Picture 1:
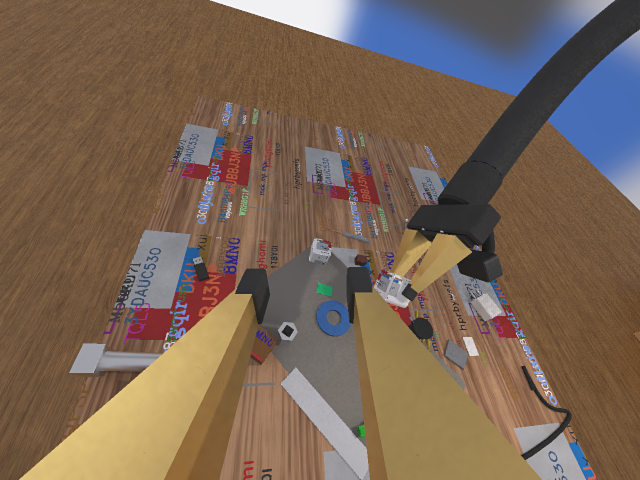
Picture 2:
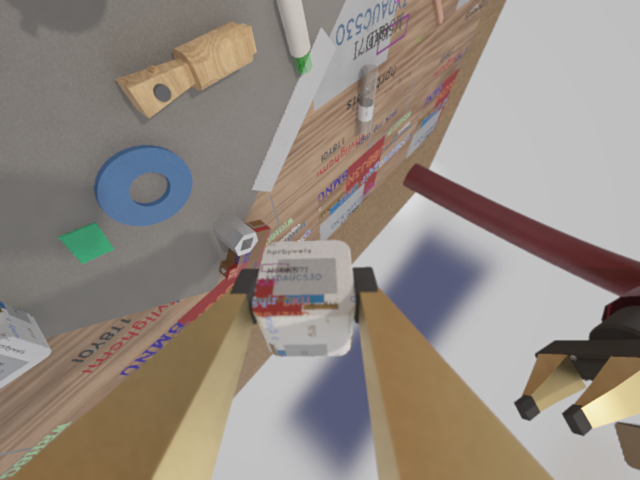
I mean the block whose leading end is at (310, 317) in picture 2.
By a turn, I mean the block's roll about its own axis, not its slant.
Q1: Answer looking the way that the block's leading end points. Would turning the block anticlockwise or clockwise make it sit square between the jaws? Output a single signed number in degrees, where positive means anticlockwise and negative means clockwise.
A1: -1

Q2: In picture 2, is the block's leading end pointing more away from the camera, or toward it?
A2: away

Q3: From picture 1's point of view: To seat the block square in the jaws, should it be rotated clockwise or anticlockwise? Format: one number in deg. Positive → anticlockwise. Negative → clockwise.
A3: +1
